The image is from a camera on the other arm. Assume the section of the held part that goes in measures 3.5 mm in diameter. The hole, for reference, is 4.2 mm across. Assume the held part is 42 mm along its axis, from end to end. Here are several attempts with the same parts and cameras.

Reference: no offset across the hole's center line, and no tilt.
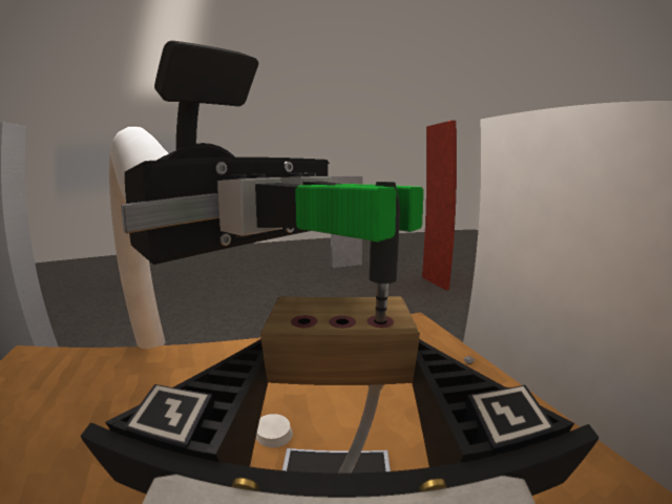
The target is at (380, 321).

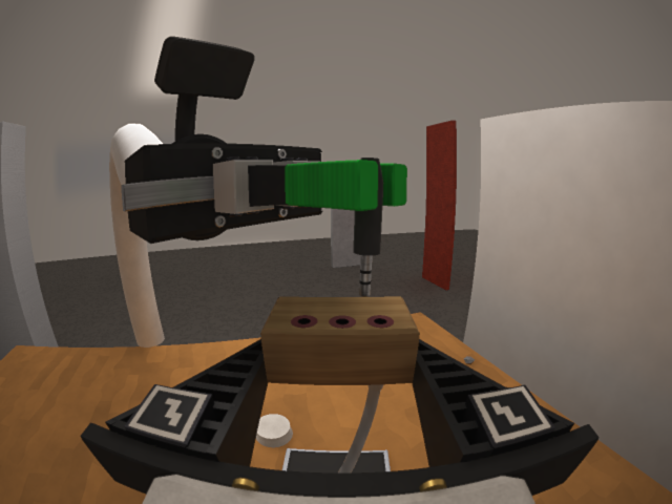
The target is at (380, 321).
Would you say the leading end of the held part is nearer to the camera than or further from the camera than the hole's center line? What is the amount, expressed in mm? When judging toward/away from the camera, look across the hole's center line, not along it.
Further, 4 mm
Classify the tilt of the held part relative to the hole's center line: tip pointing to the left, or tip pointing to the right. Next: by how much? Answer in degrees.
Left, 1°
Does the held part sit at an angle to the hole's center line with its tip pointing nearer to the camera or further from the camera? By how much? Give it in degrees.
Nearer, 2°
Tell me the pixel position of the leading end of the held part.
(364, 295)

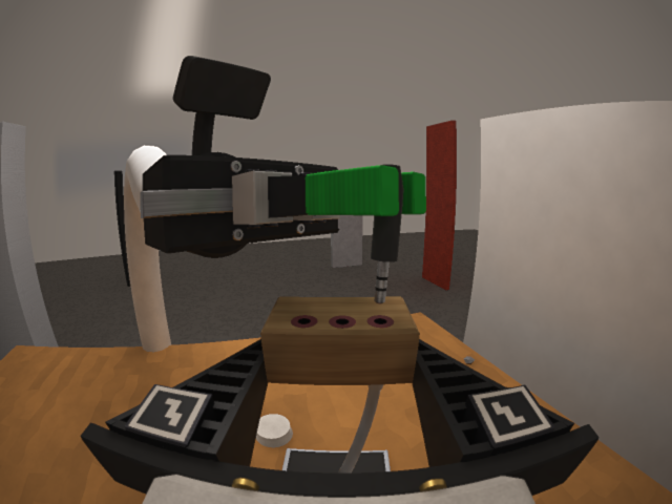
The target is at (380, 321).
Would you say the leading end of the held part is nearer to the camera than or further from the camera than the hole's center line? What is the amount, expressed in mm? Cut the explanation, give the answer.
Further, 3 mm
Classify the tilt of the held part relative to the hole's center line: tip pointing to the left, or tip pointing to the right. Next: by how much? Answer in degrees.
Left, 3°
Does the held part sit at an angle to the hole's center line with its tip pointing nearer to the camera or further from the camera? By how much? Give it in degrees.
Nearer, 5°
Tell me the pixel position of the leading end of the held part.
(379, 302)

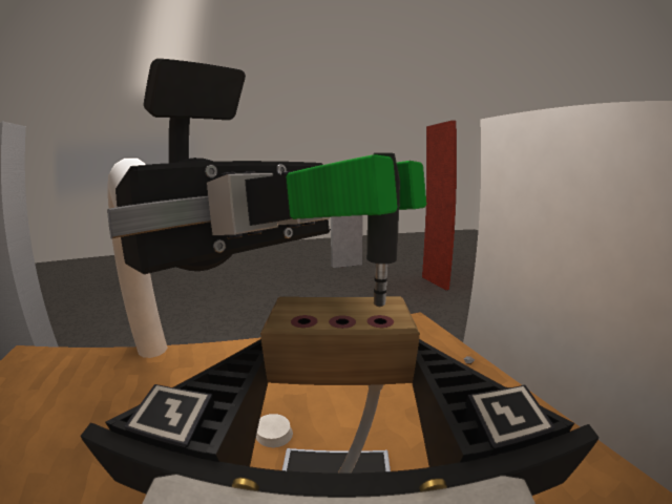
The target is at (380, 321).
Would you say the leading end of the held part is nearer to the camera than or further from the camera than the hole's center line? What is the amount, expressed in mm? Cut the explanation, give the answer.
Nearer, 4 mm
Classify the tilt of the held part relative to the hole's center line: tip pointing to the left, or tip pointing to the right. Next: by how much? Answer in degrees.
0°
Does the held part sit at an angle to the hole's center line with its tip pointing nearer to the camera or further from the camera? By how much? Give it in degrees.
Further, 3°
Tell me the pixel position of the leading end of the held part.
(379, 304)
